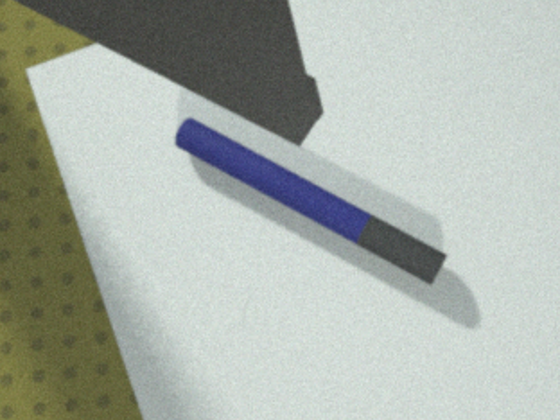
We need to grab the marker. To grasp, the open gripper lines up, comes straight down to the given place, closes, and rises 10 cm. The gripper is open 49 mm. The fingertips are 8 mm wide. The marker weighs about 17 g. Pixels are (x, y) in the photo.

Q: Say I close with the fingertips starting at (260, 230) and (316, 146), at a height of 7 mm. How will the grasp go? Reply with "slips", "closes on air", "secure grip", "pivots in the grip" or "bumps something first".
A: secure grip
